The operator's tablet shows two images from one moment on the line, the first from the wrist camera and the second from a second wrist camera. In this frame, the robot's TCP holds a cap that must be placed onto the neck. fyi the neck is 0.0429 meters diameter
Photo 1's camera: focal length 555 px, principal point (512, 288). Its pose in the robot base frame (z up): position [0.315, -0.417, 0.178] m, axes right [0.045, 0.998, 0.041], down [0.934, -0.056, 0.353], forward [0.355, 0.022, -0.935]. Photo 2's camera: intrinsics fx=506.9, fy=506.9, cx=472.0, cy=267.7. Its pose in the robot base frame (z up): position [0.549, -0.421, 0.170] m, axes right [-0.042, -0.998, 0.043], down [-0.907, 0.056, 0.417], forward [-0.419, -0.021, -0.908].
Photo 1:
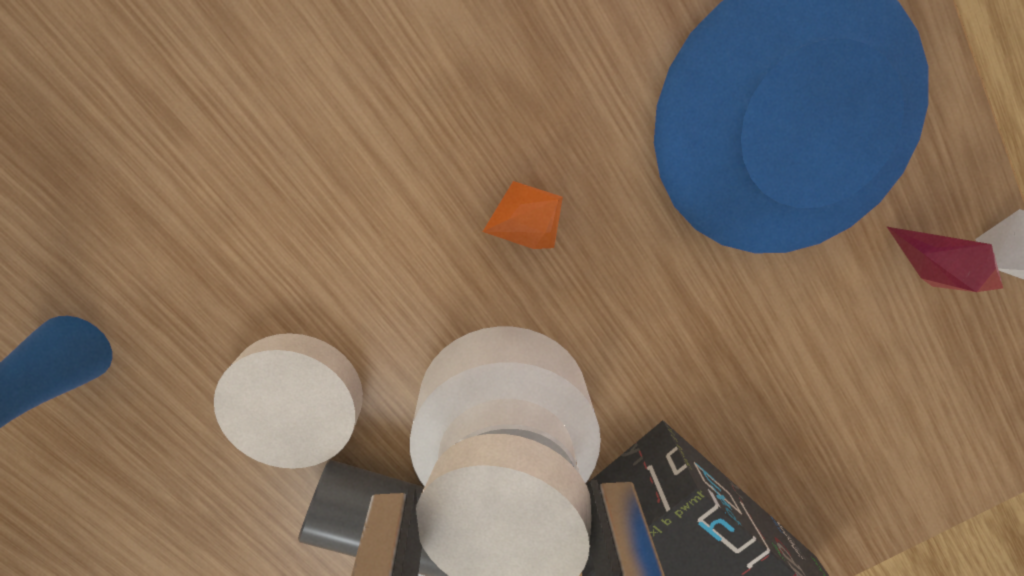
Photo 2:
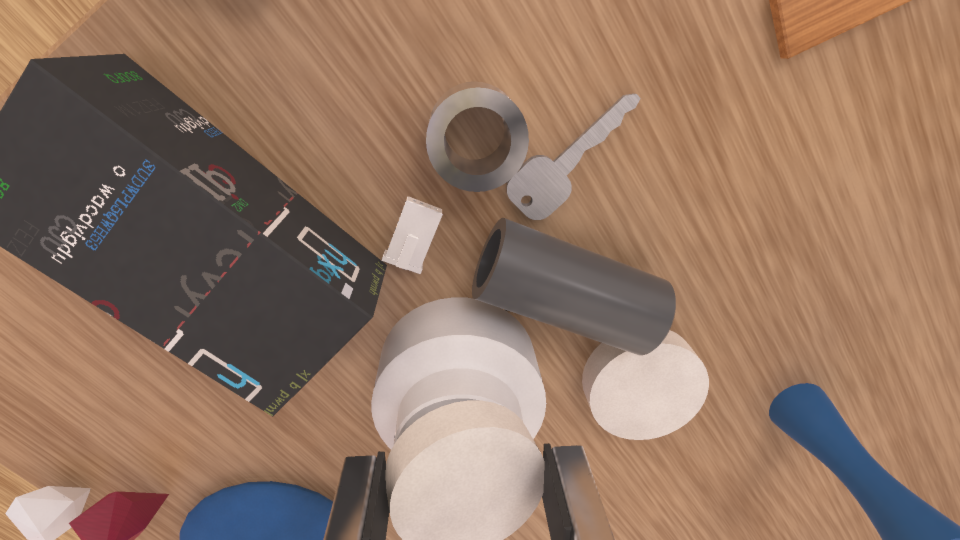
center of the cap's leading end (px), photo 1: (508, 500)
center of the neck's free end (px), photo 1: (507, 487)
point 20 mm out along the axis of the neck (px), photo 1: (510, 540)
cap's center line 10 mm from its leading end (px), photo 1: (501, 527)
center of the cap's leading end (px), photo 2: (460, 463)
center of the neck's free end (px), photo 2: (460, 449)
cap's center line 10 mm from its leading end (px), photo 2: (468, 487)
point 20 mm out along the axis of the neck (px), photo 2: (462, 501)
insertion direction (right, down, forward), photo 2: [-0.04, -0.42, 0.91]
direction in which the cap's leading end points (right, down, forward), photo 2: [-0.27, -0.35, 0.90]
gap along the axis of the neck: 5.5 mm
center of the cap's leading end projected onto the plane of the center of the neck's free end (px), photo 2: (460, 450)
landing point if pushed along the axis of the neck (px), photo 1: (508, 487)
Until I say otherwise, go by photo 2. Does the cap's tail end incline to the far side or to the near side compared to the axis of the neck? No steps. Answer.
near side
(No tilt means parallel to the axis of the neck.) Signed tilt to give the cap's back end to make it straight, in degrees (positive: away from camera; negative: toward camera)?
+3°
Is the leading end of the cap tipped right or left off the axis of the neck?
left
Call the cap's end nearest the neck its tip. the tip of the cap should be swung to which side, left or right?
right
